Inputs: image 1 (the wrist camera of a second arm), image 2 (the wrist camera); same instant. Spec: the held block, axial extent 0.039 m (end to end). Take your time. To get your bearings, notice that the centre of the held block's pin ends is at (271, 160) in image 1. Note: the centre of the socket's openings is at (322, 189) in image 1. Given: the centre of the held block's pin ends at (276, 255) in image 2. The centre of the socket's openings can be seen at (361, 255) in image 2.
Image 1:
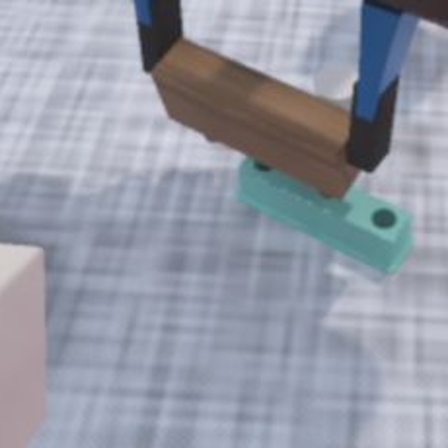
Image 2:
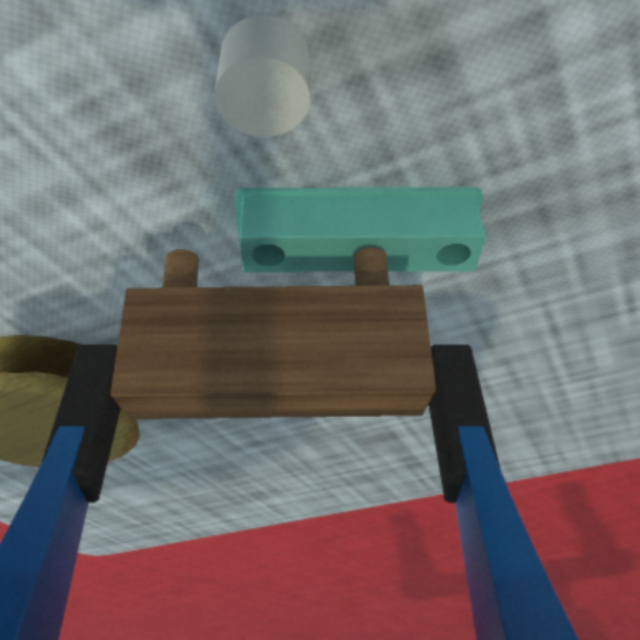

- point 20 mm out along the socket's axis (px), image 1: (322, 151)
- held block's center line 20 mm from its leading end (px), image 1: (263, 128)
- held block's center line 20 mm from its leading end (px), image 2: (275, 327)
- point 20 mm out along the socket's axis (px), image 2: (366, 318)
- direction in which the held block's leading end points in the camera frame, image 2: [-0.01, -0.85, 0.52]
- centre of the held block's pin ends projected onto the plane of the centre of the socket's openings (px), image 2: (276, 252)
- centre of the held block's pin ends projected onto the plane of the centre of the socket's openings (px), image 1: (271, 162)

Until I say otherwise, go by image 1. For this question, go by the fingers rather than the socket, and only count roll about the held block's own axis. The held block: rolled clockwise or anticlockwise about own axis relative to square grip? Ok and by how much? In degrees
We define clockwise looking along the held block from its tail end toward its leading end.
0.1° clockwise

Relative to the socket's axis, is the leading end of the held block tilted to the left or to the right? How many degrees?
5.3° right

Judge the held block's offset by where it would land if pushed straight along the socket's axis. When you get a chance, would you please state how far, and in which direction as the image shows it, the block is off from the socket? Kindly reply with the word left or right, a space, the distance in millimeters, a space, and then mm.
left 17 mm

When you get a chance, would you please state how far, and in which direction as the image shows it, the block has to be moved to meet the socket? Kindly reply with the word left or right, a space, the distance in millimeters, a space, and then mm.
right 17 mm

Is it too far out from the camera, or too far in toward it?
Too far out from the camera, 13 mm.

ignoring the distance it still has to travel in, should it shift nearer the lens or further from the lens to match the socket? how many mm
nearer the lens, 13 mm

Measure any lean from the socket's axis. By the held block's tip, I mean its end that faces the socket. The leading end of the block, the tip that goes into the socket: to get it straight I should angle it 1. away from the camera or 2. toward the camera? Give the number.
2
